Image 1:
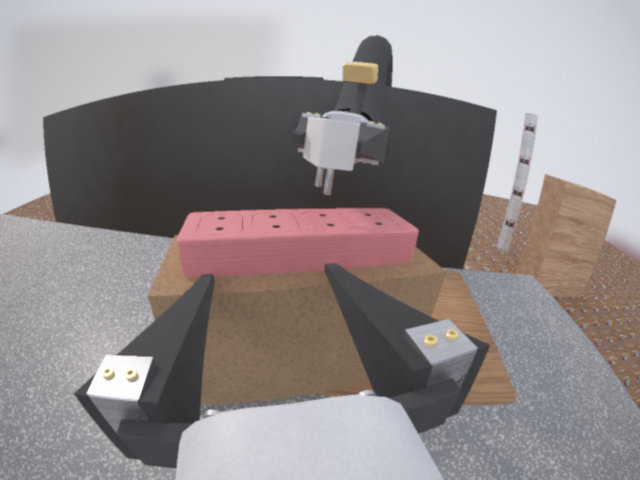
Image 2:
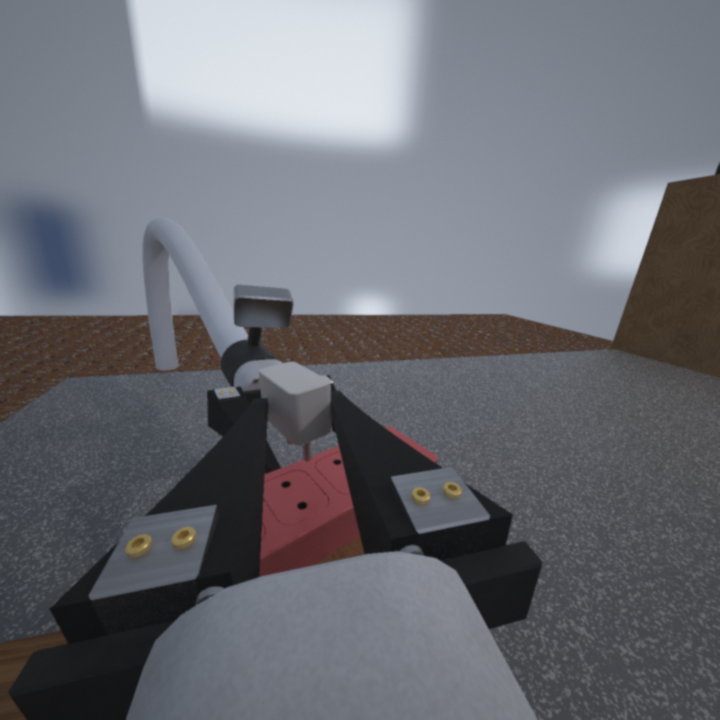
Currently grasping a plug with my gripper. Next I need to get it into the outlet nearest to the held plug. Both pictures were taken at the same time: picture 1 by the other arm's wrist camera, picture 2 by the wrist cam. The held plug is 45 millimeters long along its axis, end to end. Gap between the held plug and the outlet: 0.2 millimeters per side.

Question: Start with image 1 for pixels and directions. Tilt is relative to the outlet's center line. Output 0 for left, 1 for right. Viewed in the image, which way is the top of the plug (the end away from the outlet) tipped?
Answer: 1
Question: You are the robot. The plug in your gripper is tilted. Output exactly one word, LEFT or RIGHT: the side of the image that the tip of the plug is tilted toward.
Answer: LEFT
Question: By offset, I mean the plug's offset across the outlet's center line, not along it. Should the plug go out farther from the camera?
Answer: Yes
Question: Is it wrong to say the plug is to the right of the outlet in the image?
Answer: Yes
